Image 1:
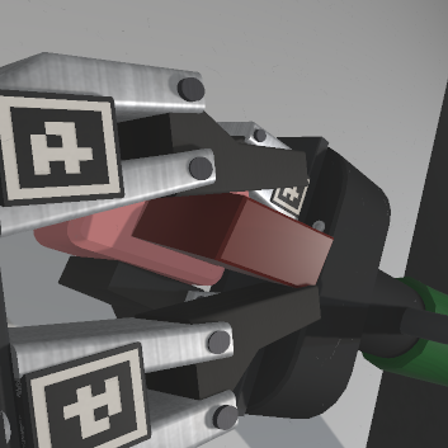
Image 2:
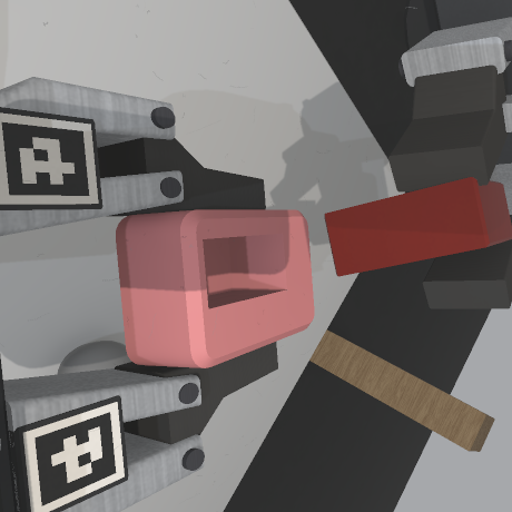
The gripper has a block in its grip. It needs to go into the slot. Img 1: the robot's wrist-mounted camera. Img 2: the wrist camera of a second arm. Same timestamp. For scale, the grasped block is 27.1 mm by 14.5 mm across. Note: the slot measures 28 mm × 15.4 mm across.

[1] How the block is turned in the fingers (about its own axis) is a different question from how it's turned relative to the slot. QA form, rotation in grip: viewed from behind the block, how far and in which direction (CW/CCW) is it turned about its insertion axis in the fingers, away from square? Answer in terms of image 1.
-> 28° CW
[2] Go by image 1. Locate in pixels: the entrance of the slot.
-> (186, 227)
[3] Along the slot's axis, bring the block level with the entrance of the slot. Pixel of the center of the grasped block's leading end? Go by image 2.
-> (277, 245)
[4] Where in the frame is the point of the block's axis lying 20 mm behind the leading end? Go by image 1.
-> (239, 238)
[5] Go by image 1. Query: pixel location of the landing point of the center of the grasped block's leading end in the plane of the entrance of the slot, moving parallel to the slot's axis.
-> (143, 228)
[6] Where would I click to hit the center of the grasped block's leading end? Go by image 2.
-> (357, 241)
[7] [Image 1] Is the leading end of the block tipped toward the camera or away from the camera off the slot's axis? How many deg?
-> away, 3°
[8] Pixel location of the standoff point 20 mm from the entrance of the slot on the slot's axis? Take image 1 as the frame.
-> (228, 226)
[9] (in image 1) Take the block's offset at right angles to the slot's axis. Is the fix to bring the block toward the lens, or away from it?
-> Away from the lens, 12.4 mm.
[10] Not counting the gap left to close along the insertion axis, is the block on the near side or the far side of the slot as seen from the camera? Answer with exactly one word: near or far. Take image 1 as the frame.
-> near
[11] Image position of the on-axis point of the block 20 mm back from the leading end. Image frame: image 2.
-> (430, 225)
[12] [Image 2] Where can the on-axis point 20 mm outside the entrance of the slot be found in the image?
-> (320, 265)
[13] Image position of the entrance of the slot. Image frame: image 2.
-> (249, 267)
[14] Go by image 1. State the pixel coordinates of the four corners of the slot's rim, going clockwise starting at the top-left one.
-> (151, 185), (234, 221), (218, 266), (130, 236)
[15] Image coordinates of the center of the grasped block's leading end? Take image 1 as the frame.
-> (194, 227)
